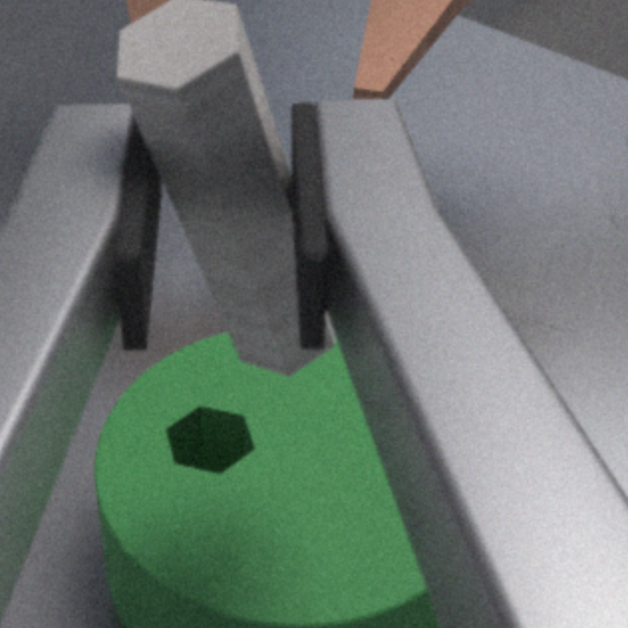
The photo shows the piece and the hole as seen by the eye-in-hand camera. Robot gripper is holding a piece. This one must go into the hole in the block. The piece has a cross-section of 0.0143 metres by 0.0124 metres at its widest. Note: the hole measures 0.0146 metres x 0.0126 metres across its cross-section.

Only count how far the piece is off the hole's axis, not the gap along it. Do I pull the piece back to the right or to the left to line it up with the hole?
left

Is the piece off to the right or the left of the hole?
It's off to the right.

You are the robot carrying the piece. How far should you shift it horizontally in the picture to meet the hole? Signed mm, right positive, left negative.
-11 mm

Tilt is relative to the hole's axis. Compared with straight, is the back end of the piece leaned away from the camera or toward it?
Toward the camera

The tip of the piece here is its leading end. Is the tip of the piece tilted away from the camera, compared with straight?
Yes

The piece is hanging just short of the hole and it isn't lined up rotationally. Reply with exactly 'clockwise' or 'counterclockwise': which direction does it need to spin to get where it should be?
counterclockwise

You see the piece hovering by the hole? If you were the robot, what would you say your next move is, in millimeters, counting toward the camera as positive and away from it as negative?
-11 mm

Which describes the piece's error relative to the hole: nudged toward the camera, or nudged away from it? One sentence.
It's nudged toward the camera.

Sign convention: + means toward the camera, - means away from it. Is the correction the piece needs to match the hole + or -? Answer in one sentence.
The correction is -.

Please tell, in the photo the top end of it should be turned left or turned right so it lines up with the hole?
right

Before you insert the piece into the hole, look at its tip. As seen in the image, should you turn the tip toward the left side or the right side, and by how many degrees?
The left side, 14 degrees

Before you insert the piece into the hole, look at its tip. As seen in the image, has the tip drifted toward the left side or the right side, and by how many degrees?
The right side, 14 degrees
